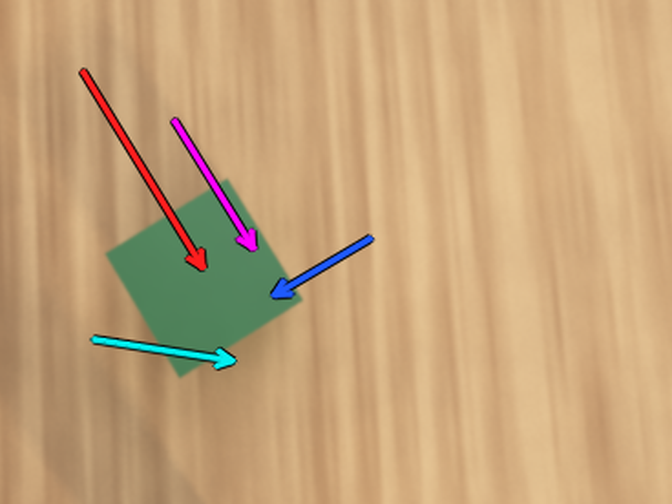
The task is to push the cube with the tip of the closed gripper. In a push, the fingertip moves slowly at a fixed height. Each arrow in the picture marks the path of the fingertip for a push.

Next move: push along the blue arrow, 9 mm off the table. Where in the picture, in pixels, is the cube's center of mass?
[208, 276]

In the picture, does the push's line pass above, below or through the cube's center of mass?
Below it

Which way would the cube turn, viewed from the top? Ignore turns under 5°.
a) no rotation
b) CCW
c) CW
c
